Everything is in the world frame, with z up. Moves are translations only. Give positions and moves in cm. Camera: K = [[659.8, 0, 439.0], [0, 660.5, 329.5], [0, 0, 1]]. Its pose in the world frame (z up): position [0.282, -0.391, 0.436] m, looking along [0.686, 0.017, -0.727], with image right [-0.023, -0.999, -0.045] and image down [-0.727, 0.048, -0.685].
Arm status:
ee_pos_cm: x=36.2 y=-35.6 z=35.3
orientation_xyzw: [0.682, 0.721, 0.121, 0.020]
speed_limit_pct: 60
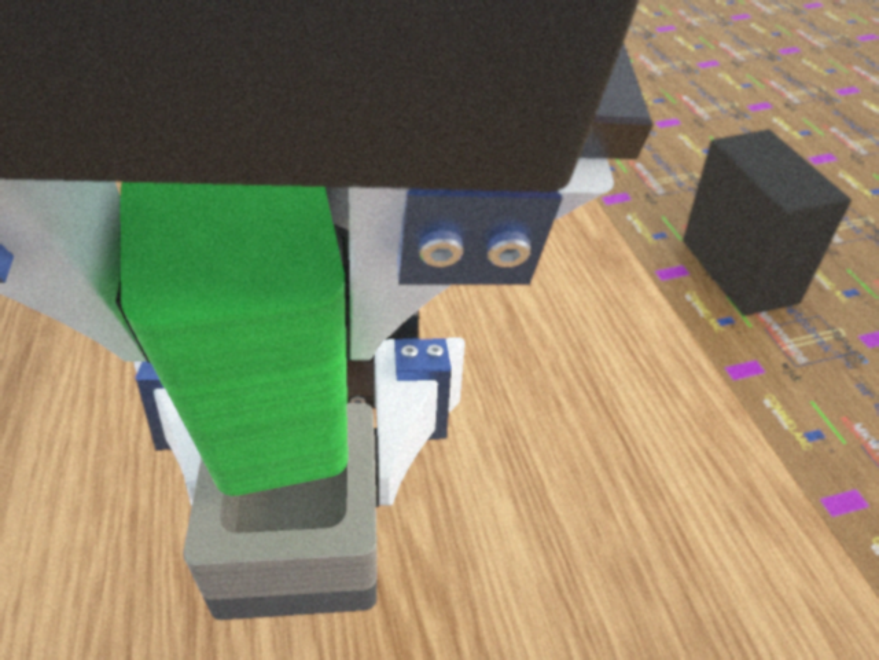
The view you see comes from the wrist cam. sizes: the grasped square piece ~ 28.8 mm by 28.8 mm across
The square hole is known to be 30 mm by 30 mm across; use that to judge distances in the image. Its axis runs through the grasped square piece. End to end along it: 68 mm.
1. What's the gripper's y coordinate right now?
-35.6
